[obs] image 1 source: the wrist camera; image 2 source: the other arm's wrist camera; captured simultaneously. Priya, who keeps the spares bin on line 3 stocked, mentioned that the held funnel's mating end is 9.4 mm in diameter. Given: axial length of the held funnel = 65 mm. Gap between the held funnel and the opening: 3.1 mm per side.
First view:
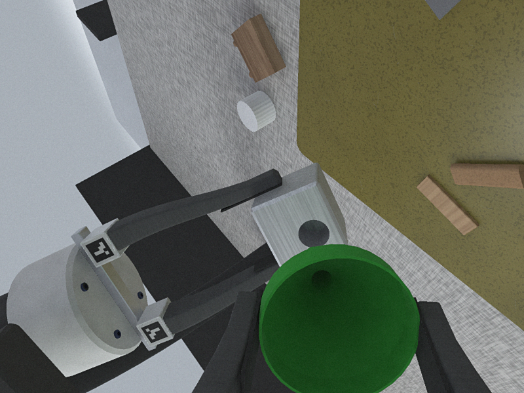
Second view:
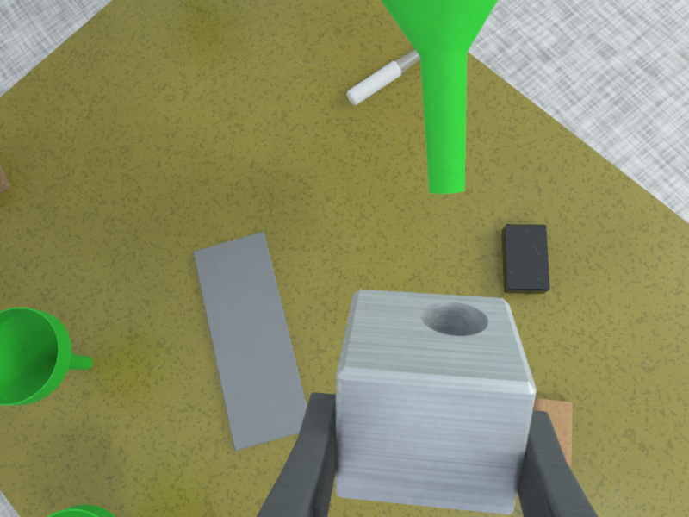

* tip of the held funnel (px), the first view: (313, 254)
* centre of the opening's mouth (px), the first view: (313, 234)
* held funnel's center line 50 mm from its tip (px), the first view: (331, 307)
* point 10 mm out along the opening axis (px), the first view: (313, 243)
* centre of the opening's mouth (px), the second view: (454, 318)
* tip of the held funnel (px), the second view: (446, 191)
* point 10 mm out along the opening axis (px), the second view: (458, 279)
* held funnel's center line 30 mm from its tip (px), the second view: (443, 43)
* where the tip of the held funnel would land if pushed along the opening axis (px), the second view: (435, 312)
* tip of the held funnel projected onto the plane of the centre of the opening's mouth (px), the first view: (313, 225)
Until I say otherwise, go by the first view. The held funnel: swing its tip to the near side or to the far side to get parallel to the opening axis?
near side
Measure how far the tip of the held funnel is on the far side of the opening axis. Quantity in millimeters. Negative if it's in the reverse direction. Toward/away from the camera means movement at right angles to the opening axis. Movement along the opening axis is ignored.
-4.6
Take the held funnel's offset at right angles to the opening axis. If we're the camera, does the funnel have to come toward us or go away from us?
away from us
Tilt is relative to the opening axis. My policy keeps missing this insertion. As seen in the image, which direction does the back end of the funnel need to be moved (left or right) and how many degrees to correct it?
Left, 7 degrees
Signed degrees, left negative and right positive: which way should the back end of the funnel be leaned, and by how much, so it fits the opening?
-7°
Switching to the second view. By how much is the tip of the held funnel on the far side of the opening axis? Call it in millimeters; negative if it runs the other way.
+1.5
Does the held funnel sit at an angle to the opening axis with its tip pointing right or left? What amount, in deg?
right, 7 degrees
